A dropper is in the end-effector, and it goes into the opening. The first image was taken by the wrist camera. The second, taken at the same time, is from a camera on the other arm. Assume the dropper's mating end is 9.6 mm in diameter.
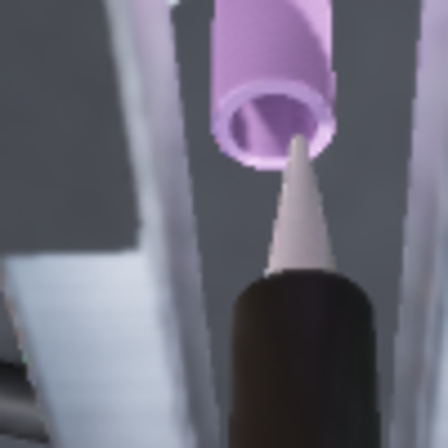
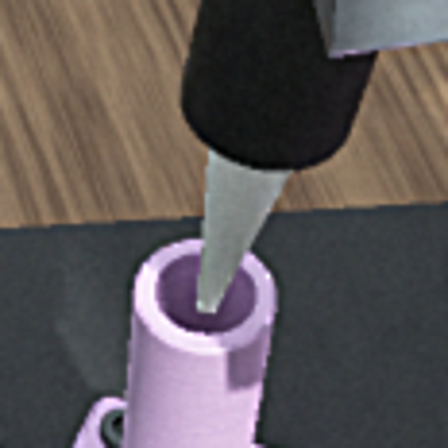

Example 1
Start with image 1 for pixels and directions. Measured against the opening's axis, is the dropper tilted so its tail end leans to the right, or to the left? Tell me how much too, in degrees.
0°
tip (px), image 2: x=206, y=306

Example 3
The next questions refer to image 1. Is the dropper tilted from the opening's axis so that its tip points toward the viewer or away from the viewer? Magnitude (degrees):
6° away
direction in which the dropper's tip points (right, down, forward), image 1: [0.00, -0.83, 0.56]
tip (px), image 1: x=298, y=141
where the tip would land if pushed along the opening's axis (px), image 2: x=205, y=317
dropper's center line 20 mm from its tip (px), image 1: x=301, y=256
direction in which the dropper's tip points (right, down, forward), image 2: [-0.12, 0.56, 0.82]

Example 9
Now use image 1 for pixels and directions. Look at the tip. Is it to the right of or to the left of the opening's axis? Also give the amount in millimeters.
3.1 mm right

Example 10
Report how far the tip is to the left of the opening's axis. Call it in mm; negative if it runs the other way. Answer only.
-3.1
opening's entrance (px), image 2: x=205, y=292
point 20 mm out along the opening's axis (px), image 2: x=221, y=167
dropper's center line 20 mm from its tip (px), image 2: x=244, y=178
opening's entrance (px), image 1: x=273, y=127
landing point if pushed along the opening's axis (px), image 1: x=298, y=129

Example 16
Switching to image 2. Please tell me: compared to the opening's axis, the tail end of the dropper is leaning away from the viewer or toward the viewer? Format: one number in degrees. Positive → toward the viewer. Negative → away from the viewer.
-1

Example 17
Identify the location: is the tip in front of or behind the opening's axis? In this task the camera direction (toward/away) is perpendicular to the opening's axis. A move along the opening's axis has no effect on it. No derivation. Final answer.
in front

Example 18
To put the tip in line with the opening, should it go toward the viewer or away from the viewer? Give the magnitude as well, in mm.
3.1 mm away
